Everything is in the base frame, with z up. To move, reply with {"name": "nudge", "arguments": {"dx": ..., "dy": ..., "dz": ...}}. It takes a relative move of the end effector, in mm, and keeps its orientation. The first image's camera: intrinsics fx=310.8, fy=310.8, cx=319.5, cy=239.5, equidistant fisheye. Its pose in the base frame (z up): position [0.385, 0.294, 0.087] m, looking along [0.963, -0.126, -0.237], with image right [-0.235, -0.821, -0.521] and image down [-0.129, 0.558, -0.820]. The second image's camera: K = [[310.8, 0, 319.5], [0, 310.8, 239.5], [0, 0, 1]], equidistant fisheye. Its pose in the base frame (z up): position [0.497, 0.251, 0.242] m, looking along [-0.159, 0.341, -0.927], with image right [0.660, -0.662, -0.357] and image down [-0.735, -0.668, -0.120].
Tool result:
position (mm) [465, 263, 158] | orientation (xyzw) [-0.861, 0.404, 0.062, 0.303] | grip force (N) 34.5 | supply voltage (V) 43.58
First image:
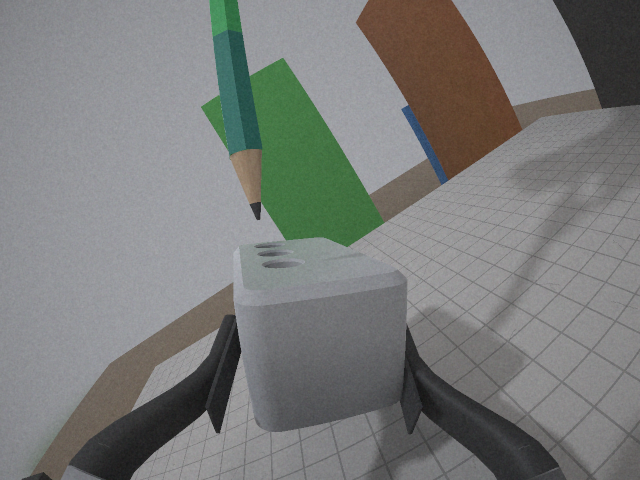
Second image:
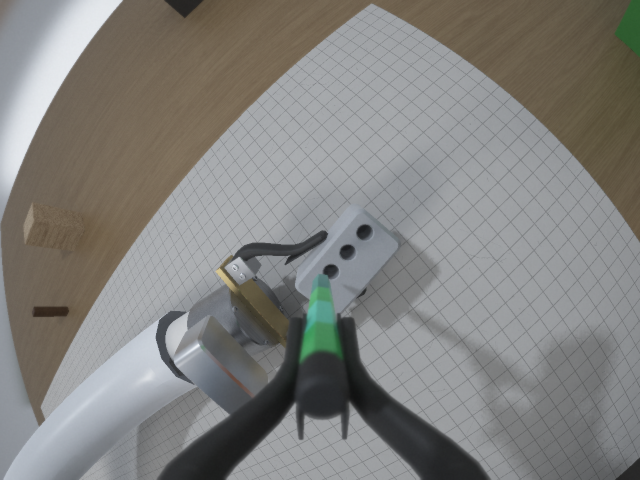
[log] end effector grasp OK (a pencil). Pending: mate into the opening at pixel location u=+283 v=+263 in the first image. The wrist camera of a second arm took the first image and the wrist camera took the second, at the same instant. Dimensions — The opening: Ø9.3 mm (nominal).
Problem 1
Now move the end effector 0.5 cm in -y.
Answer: {"name": "nudge", "arguments": {"dx": 0, "dy": -5, "dz": 0}}
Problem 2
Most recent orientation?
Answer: [-0.861, 0.404, 0.062, 0.303]
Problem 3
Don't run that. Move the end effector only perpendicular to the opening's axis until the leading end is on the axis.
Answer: {"name": "nudge", "arguments": {"dx": 3, "dy": -5, "dz": -3}}
